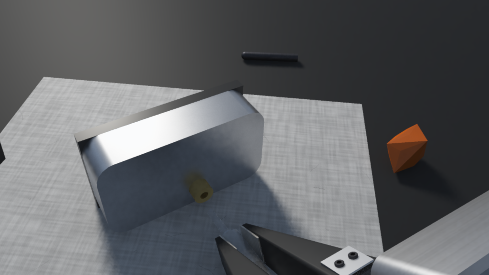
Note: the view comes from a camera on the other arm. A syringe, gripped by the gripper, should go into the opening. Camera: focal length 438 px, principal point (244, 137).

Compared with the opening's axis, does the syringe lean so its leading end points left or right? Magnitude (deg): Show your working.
Leading end at (209, 211)
30 mm back along its center line: (236, 245)
If it were straight, that would be at (233, 246)
The difference has a component of 2.4 px right
At about 1.72 px/mm, that's 2.4 / 1.72 = 1.4 mm
Its tail end leans asin(1.4 / 30) = 3° that way, so its leading end points left
Answer: left, 3 deg
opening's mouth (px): (204, 195)
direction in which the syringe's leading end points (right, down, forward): [-0.57, -0.57, 0.60]
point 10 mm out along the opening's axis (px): (211, 206)
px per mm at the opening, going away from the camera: 0.9
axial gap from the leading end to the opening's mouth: 11.1 mm
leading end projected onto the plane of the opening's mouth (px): (201, 199)
